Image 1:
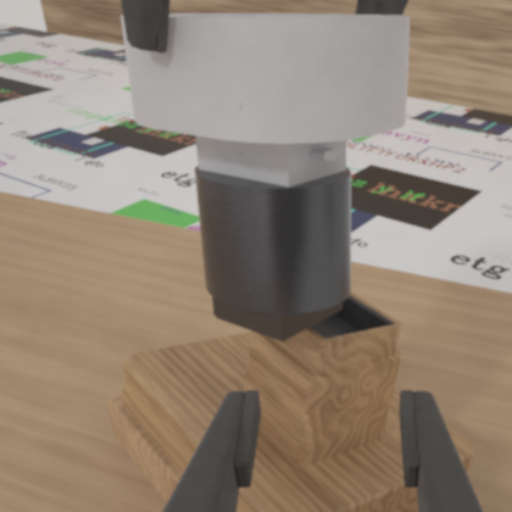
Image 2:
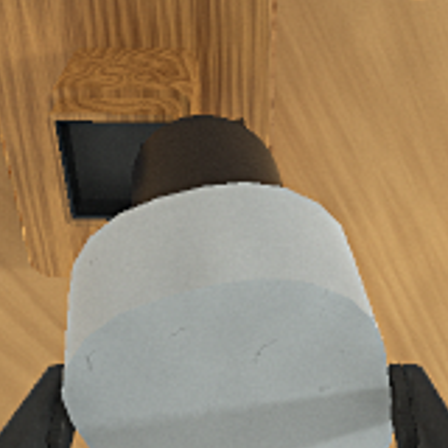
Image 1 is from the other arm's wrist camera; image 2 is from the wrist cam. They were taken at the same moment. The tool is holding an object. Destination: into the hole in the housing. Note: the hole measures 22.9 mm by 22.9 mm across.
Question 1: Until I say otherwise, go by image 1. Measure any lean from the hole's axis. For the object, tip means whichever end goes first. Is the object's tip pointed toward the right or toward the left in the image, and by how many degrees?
Toward the right, 10°
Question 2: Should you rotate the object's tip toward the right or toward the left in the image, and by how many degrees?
Toward the left, 10°
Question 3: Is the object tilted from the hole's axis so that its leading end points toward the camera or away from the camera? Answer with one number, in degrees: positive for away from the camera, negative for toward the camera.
0
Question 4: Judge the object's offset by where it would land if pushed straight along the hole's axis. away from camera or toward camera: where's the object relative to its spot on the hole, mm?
toward camera, 14 mm
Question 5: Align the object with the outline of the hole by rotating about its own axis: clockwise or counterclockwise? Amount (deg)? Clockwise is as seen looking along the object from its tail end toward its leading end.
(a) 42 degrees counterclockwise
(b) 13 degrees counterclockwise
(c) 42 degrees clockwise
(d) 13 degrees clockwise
d
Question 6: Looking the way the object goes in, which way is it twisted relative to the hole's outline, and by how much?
Counterclockwise, 13°
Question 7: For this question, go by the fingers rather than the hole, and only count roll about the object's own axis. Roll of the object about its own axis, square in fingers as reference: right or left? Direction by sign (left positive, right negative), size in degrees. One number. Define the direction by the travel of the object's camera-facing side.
-12
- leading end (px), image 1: (279, 315)
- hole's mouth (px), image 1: (332, 311)
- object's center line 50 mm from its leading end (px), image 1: (268, 100)
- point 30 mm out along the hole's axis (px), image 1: (353, 202)
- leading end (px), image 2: (204, 171)
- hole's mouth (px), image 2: (118, 173)
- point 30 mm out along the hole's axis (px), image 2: (93, 249)
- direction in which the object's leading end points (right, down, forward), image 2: [-0.14, -0.70, 0.71]
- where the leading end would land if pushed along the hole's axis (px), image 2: (205, 165)
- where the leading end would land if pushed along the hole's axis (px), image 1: (277, 325)
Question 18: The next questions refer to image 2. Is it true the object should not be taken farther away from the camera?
No
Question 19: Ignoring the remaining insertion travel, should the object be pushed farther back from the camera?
Yes.
